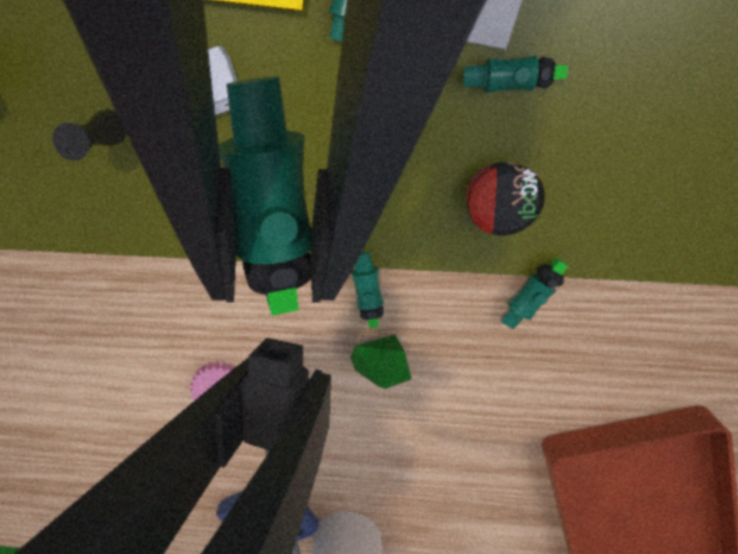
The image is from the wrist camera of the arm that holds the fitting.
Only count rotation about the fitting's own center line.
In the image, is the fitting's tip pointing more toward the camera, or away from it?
away
